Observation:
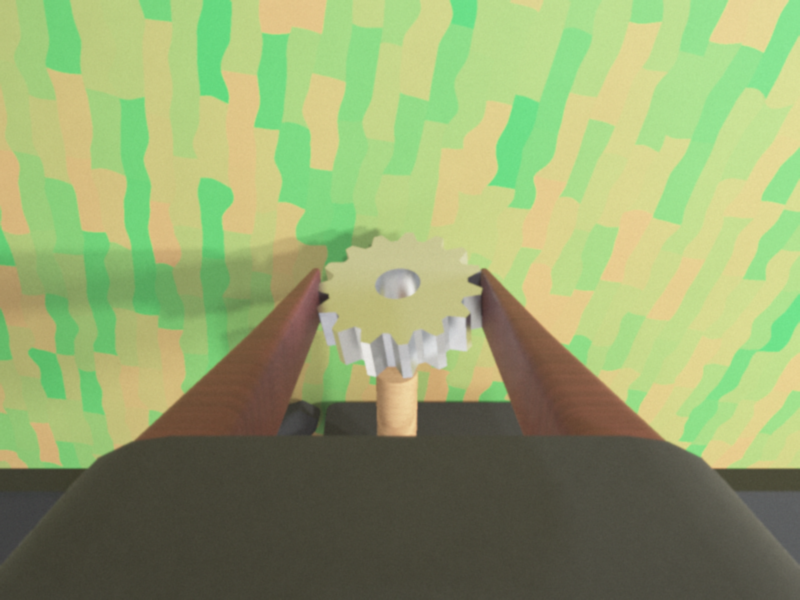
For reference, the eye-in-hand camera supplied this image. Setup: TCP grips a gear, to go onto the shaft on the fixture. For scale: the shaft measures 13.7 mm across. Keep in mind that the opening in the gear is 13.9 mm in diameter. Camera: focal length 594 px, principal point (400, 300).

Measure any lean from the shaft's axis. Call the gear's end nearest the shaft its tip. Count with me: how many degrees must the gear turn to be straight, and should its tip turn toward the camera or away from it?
7 degrees, toward the camera.
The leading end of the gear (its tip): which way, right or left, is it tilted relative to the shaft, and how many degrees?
Right, 6°
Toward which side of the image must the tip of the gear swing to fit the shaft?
Left
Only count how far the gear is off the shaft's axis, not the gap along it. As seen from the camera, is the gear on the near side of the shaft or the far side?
far
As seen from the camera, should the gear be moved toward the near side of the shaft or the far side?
near
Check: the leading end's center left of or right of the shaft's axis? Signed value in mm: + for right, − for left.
1.9
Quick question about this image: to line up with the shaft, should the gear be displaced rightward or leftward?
It should be displaced leftward.
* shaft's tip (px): (396, 368)
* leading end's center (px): (402, 315)
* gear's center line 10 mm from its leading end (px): (399, 292)
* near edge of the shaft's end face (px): (396, 383)
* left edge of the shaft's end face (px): (375, 368)
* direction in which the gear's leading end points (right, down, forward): [0.10, 0.73, 0.68]
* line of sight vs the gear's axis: 46 degrees
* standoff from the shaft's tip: 15.9 mm
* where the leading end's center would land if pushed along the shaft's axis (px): (402, 353)
